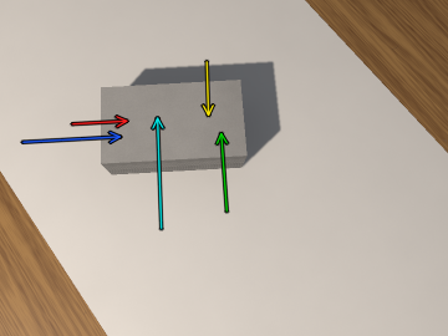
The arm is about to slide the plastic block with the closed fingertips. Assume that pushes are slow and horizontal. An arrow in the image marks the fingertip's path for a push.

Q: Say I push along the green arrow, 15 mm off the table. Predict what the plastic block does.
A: It slides, and turns counterclockwise by about 35° (seen from above).
